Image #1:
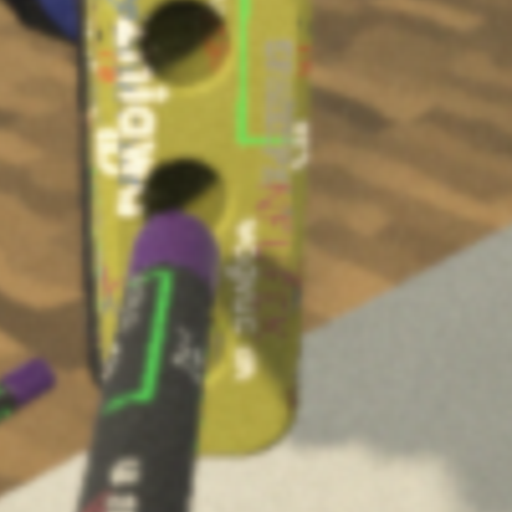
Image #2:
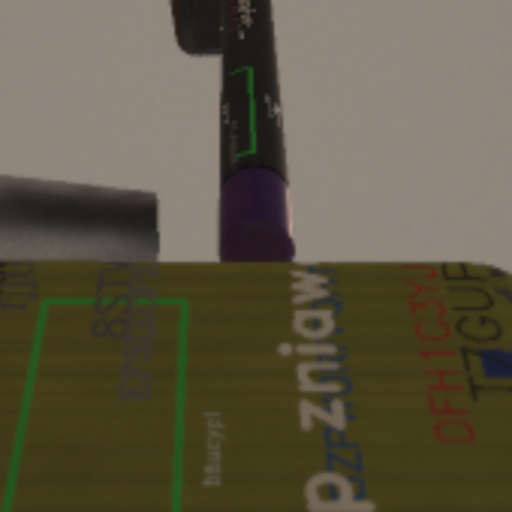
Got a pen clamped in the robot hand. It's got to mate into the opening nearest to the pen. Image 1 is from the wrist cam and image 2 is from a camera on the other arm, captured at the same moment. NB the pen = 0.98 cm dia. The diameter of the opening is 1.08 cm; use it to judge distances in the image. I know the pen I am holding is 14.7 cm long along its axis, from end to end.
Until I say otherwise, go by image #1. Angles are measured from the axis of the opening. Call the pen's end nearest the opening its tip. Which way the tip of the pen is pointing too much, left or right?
It points too much to the right.

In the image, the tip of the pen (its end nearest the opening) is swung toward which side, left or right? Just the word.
right

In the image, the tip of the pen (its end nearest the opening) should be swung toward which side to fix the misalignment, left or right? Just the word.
left

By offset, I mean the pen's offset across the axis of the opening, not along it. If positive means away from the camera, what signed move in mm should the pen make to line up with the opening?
+1.7 mm

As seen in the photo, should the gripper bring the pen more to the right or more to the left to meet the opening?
It should bring it more to the right.

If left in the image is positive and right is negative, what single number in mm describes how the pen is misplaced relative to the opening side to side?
+1.9 mm

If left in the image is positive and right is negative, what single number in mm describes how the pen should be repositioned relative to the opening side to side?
-1.9 mm

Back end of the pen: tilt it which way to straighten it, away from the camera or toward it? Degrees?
Away from the camera, 2°

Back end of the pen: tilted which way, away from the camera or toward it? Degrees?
Toward the camera, 2°
